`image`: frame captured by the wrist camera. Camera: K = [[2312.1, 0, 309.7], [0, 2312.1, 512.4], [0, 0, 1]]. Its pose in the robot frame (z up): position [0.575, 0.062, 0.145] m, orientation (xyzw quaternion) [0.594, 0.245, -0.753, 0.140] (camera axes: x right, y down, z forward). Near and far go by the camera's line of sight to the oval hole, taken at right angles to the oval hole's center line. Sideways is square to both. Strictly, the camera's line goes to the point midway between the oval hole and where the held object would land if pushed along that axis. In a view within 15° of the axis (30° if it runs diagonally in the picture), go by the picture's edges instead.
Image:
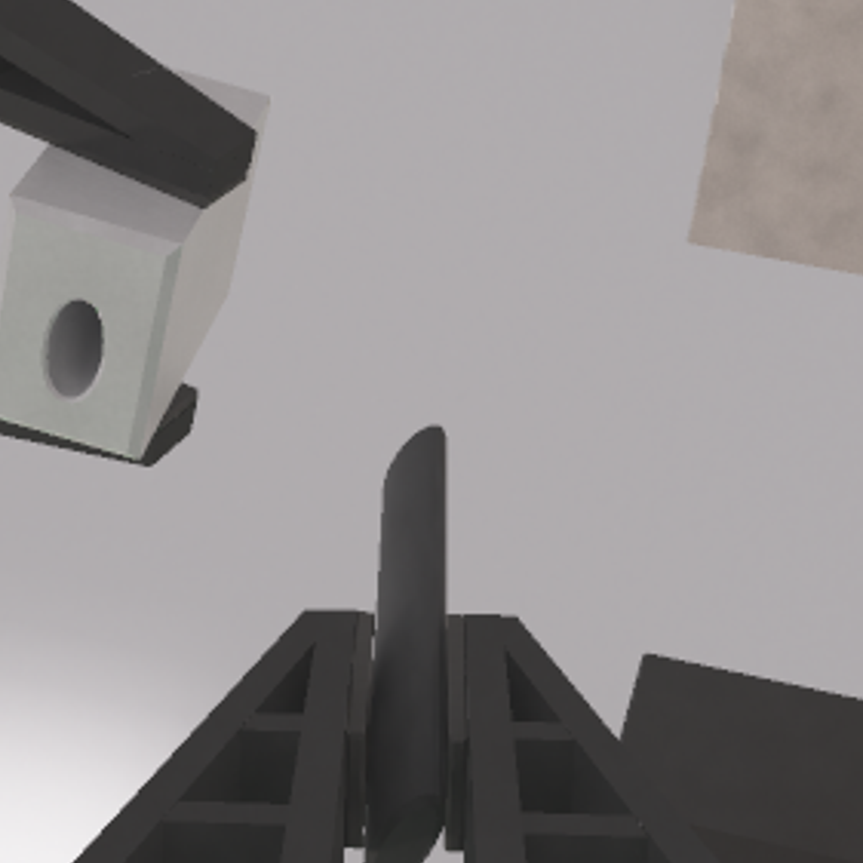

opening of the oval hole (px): (73, 351)
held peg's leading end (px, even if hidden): (414, 463)
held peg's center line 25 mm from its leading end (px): (410, 607)
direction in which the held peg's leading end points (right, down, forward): [0.05, -0.49, 0.87]
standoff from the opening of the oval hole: 6 mm
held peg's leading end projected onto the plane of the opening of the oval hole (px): (424, 433)
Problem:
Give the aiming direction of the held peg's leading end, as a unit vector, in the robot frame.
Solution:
[-0.98, -0.05, 0.20]
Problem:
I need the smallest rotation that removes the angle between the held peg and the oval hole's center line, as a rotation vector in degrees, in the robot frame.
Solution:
[0, -8, -3]
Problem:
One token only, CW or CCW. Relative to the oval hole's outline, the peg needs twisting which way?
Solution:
CCW
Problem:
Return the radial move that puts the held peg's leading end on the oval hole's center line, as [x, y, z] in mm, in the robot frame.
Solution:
[1.8, 2.2, 33.8]
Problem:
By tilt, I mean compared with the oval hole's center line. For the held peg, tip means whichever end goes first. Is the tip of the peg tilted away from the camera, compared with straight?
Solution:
Yes
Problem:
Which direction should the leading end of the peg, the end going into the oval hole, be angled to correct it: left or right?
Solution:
right
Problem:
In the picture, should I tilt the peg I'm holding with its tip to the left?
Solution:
No
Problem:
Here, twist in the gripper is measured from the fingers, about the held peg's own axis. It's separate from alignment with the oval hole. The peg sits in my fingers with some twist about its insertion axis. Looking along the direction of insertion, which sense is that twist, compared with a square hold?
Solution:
Clockwise
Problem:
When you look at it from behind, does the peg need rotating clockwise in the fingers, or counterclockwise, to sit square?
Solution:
counterclockwise
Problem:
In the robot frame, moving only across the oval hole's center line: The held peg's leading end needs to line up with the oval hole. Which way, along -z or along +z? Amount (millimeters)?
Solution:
34 mm +z
